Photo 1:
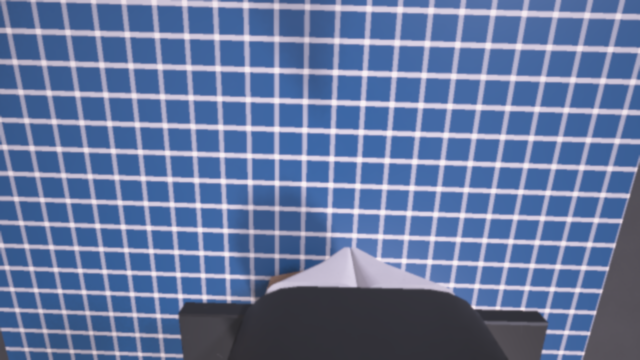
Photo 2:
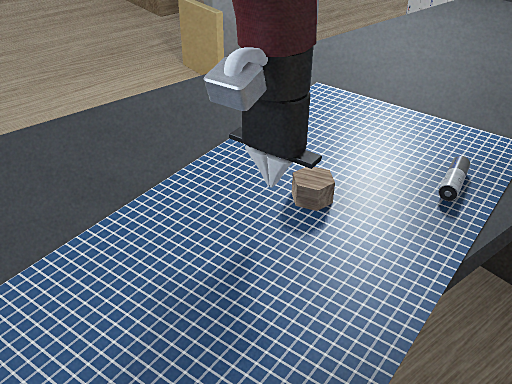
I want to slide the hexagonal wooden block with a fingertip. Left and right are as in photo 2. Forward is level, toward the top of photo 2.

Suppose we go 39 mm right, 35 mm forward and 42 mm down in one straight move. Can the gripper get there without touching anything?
No.
